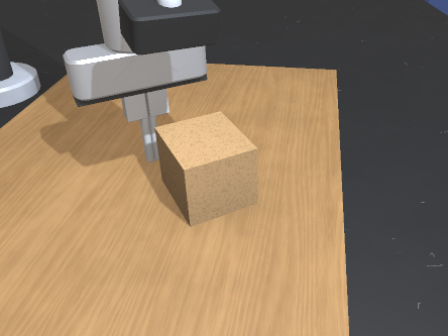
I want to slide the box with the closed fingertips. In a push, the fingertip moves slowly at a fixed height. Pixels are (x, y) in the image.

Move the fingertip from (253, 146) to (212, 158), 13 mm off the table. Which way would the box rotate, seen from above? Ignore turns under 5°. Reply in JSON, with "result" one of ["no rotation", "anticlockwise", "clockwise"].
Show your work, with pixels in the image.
In the image, it goes mostly left.
The center of mass is at (206, 165). Projected to the push's height, it's at (207, 179).
The push's line passes above the center of mass.
Pushing left, above the center of mass, turns it counterclockwise.
Answer: {"result": "anticlockwise"}
